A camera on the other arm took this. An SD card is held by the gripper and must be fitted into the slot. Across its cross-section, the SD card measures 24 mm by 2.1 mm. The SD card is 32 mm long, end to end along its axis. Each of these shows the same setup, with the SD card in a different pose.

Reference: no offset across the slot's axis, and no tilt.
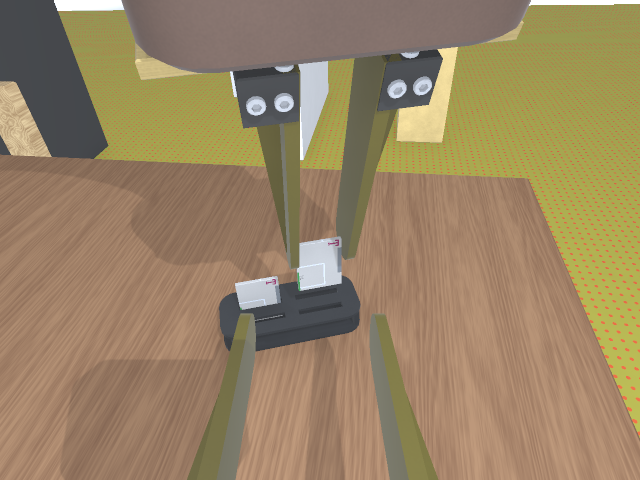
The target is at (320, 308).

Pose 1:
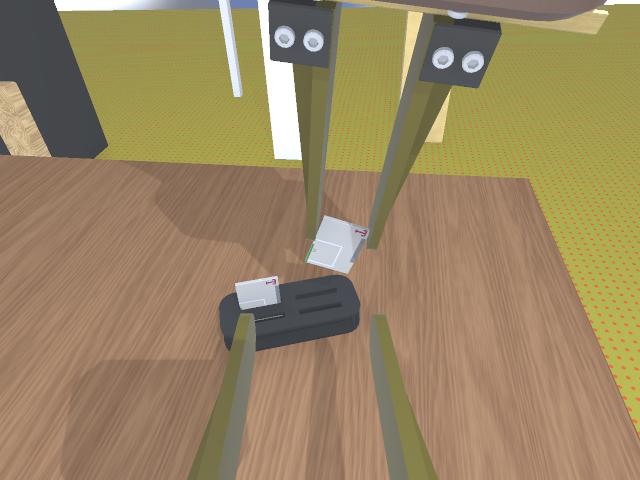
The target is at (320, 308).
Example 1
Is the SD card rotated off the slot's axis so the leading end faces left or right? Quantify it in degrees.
Left, 19 degrees
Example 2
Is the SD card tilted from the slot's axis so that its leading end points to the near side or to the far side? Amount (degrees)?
Far side, 4 degrees
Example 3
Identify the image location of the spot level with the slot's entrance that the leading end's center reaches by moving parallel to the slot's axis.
(327, 306)
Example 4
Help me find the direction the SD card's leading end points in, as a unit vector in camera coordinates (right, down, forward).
[-0.29, 0.69, 0.66]

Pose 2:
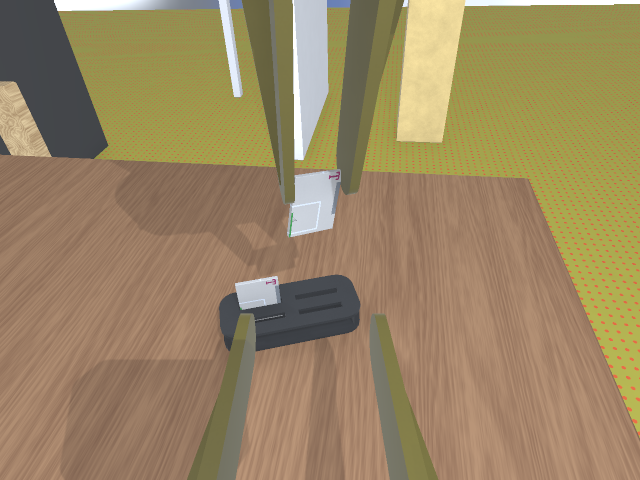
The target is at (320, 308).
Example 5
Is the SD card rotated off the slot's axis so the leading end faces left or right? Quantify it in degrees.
Left, 9 degrees
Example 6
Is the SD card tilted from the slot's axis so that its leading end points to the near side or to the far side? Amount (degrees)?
Near side, 2 degrees
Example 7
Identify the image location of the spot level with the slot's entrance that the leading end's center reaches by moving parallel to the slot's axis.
(314, 312)
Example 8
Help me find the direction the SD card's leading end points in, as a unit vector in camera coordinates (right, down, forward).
[-0.12, 0.79, 0.60]

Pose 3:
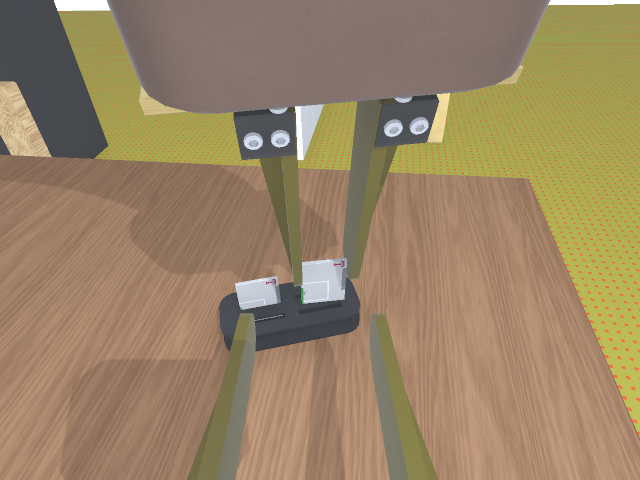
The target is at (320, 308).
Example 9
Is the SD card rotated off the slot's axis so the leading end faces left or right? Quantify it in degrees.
Left, 2 degrees
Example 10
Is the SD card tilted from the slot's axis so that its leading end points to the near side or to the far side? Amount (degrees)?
Far side, 5 degrees
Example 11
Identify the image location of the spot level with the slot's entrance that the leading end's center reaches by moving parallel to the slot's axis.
(323, 309)
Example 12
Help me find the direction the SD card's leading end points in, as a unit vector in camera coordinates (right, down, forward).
[0.01, 0.71, 0.70]

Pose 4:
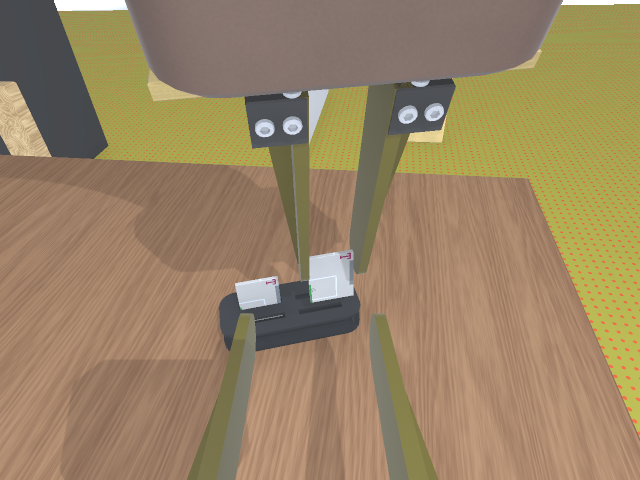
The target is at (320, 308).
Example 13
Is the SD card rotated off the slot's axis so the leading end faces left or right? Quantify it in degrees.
Right, 1 degree
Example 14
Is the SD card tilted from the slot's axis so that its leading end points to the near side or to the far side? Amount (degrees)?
0 degrees
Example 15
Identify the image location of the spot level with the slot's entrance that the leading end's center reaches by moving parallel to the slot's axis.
(332, 312)
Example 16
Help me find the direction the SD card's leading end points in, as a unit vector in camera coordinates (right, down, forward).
[0.06, 0.76, 0.64]

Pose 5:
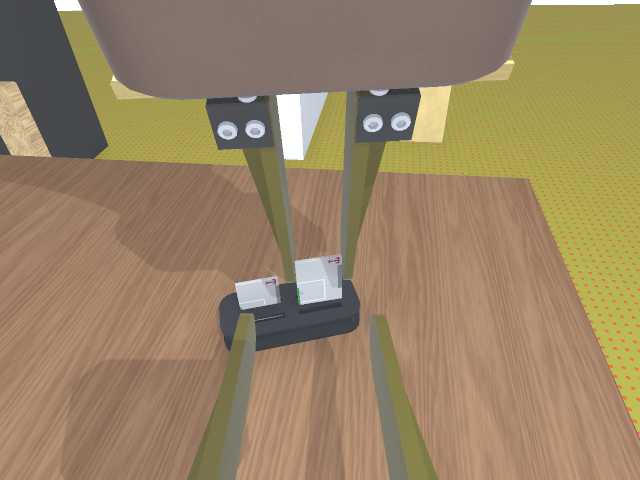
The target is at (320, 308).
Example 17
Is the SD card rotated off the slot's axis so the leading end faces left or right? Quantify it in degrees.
0 degrees
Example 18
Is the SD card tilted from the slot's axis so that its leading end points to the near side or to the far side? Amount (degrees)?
Far side, 3 degrees
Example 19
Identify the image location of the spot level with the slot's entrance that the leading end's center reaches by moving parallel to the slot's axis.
(320, 314)
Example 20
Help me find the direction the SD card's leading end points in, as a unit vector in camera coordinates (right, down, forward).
[0.05, 0.74, 0.67]

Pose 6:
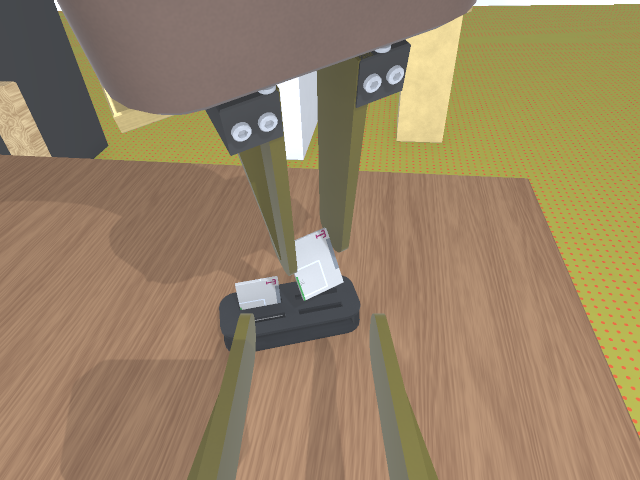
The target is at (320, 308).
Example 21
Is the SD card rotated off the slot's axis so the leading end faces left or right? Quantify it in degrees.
Right, 15 degrees
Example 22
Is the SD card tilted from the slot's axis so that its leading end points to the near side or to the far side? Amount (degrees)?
Near side, 22 degrees
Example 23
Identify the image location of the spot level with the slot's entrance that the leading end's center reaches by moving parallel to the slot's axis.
(324, 317)
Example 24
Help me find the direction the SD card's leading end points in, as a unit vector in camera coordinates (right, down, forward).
[0.30, 0.91, 0.29]

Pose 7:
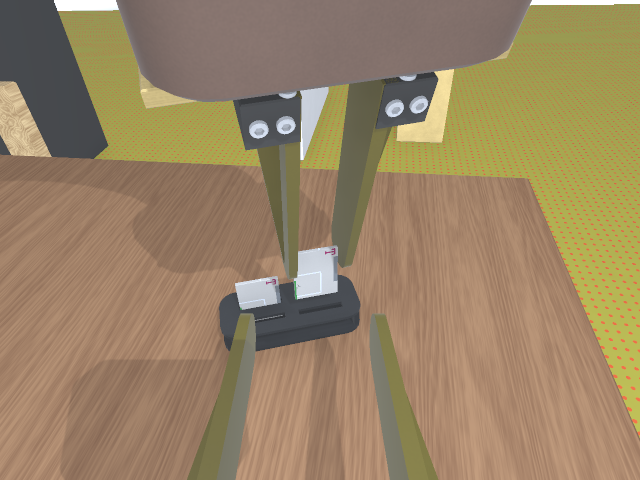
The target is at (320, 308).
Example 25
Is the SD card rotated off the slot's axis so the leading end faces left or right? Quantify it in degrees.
Left, 1 degree
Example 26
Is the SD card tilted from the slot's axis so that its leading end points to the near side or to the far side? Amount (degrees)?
Near side, 2 degrees
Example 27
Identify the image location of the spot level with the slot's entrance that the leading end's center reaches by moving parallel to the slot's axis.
(316, 309)
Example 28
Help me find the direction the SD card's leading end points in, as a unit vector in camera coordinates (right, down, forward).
[0.03, 0.79, 0.62]
